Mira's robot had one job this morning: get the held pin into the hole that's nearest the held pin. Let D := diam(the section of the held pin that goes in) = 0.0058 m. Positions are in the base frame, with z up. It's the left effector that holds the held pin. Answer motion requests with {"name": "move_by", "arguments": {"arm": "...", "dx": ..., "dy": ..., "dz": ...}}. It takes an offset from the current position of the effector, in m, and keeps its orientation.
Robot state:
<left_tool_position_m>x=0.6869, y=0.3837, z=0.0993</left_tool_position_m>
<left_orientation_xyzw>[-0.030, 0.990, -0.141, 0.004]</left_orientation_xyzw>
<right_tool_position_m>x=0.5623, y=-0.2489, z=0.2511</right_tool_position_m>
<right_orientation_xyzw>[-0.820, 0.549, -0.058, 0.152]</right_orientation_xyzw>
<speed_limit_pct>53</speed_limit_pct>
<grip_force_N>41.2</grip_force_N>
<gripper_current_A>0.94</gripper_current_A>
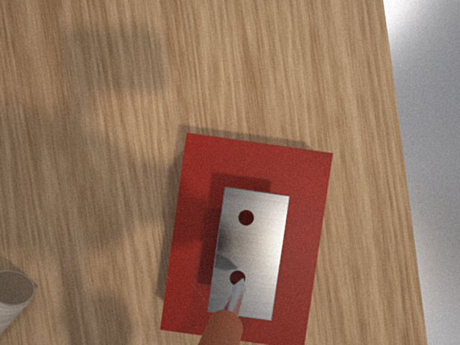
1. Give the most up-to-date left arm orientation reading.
[-0.030, 0.990, -0.141, 0.004]
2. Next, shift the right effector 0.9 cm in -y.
{"name": "move_by", "arguments": {"arm": "right", "dx": 0.0000, "dy": -0.0090, "dz": 0.0000}}
